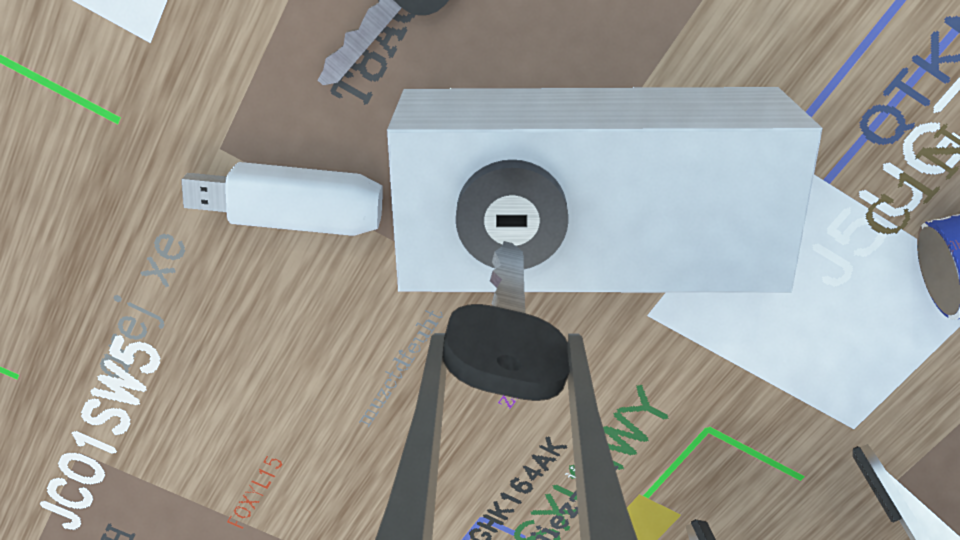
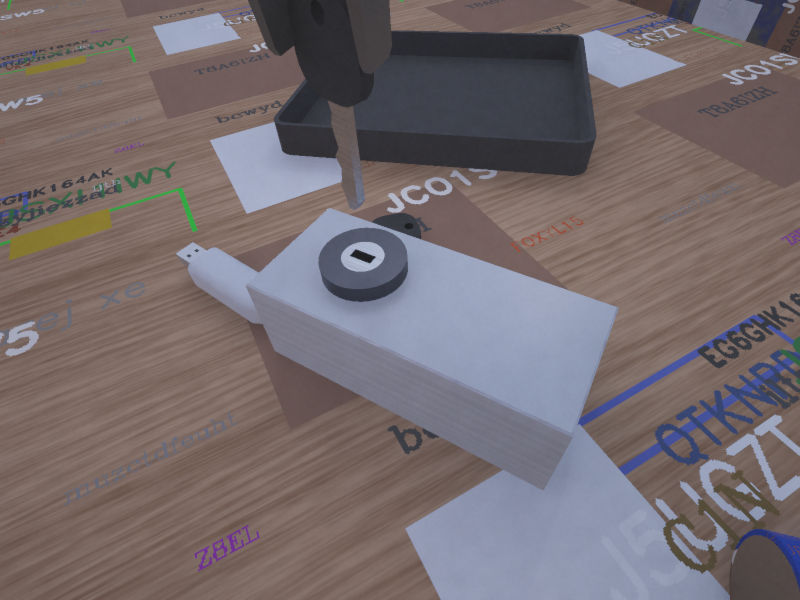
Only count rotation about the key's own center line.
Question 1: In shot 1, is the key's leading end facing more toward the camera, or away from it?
away

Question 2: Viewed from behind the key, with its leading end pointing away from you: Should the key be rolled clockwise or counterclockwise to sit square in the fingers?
counterclockwise

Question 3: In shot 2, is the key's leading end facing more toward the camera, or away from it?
away
